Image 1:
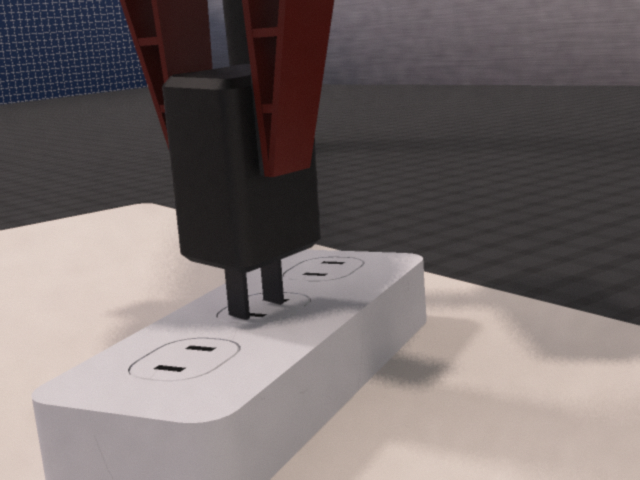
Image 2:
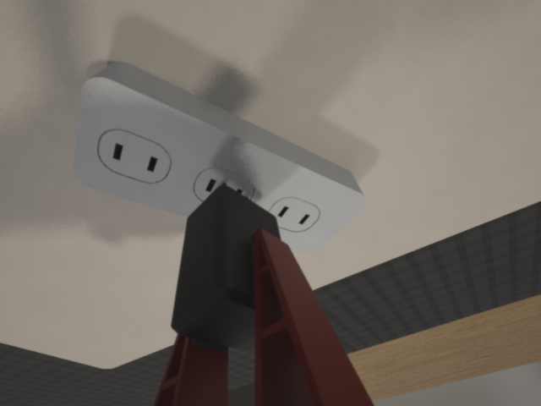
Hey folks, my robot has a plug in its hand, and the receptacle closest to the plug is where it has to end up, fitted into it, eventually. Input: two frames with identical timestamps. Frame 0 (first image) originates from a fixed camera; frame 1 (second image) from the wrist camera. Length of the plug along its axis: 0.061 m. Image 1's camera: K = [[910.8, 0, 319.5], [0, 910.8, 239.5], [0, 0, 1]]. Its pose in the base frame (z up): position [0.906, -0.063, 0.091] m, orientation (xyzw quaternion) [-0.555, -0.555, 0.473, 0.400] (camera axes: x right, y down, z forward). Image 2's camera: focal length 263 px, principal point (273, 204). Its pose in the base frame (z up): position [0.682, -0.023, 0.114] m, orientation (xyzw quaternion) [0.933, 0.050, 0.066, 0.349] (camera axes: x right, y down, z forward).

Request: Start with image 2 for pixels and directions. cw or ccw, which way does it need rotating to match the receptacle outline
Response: ccw
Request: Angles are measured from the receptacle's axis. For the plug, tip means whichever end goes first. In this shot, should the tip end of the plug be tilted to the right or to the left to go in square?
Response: It should be tilted to the right.
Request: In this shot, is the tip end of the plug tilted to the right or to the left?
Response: It's tilted to the left.
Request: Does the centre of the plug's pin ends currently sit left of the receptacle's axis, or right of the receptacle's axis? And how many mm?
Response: right, 4 mm
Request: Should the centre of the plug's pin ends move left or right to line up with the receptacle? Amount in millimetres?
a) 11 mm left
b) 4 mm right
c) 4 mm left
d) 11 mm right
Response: c
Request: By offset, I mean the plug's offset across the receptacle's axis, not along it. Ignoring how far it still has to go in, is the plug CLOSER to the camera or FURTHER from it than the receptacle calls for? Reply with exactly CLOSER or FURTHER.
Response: FURTHER
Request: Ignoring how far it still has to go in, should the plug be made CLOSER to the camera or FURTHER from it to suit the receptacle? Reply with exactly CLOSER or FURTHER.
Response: CLOSER
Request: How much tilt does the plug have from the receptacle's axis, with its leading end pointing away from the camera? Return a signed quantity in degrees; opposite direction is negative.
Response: 1
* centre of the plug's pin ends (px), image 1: (256, 309)
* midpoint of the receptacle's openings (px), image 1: (264, 307)
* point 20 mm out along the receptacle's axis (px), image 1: (256, 233)
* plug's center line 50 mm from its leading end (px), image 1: (240, 117)
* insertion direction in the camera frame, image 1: [0.08, 0.97, 0.23]
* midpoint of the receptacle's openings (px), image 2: (224, 190)
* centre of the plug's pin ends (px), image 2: (232, 194)
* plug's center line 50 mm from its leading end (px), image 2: (236, 292)
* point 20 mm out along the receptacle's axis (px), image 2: (221, 222)
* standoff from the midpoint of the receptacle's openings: 0 mm
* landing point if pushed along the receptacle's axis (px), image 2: (232, 193)
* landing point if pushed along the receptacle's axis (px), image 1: (257, 311)
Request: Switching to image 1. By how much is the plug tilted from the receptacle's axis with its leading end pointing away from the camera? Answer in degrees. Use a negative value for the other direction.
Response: 3
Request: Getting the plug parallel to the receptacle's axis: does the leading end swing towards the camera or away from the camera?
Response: towards
